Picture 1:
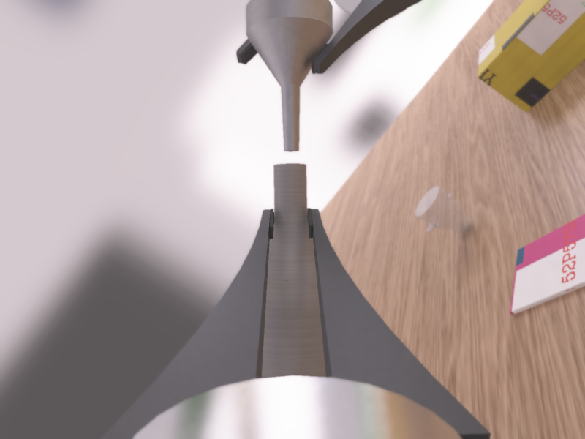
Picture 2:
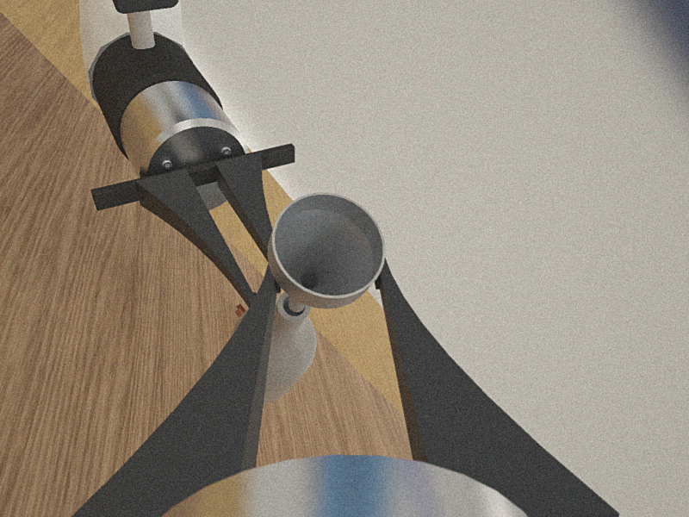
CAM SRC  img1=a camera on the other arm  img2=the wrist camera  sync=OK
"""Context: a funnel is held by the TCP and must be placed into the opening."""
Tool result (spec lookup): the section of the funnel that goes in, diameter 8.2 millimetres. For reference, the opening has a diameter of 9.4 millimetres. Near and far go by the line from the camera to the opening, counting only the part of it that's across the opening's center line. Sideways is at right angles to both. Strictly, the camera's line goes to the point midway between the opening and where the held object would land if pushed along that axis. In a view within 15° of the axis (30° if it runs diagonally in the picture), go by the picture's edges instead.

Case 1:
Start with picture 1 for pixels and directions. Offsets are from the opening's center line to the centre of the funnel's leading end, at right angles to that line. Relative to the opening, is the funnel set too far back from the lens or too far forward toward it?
Too far back from the lens, 1 mm.
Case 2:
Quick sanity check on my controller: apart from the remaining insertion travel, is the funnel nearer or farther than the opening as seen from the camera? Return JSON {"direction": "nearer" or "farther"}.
{"direction": "farther"}
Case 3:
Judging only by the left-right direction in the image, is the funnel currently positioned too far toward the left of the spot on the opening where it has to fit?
No
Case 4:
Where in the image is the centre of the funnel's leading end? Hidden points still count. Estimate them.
[291, 151]
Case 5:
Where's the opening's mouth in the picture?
[290, 164]
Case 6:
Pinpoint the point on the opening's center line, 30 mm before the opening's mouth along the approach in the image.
[288, 91]
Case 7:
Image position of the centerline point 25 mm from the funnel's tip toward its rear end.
[290, 90]
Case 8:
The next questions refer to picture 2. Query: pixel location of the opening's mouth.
[294, 305]
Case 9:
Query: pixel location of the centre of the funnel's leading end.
[296, 304]
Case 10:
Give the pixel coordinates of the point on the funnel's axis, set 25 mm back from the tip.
[308, 281]
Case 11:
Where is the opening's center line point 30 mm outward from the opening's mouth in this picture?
[308, 278]
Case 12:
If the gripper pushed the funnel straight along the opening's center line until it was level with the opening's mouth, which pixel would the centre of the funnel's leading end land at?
[293, 308]
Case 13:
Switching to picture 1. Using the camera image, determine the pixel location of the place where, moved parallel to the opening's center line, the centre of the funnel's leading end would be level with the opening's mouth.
[291, 165]
